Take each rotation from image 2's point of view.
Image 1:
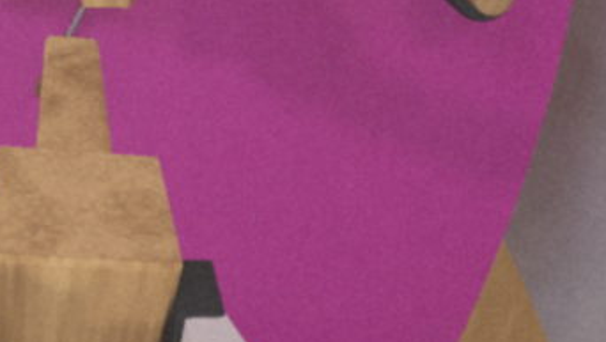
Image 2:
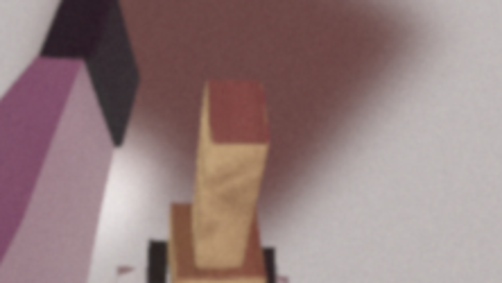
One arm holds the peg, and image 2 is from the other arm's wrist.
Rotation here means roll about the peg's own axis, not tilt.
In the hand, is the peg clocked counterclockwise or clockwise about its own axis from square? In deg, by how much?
Counterclockwise, 5 deg
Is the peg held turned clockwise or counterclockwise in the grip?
Counterclockwise
